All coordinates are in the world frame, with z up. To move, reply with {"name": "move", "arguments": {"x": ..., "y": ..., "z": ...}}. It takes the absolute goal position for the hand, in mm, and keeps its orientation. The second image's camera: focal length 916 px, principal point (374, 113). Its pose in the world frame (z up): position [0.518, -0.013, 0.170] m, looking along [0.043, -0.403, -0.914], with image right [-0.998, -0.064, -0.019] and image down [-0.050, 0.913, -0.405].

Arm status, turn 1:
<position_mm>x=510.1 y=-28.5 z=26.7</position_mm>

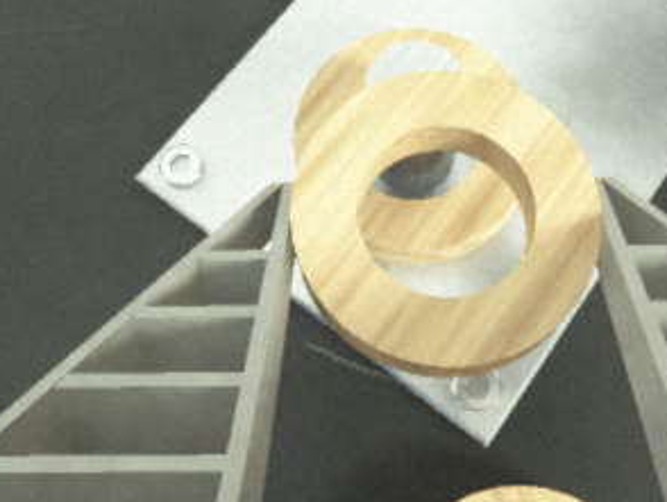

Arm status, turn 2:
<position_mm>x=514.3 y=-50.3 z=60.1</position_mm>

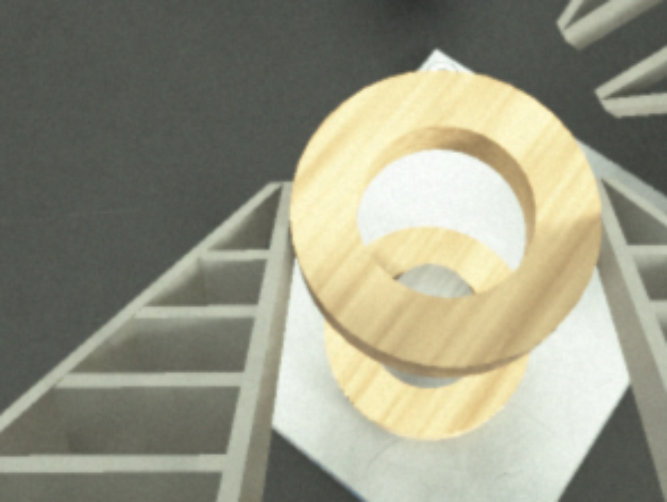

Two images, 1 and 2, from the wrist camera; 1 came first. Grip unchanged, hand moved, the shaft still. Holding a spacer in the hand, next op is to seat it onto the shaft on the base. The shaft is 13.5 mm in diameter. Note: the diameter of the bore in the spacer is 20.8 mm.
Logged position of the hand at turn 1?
x=510.1 y=-28.5 z=26.7

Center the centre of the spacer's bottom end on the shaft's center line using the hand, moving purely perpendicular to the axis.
{"name": "move", "arguments": {"x": 514.0, "y": -48.2, "z": 60.1}}

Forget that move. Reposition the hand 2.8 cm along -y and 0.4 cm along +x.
{"name": "move", "arguments": {"x": 518.3, "y": -78.3, "z": 60.1}}
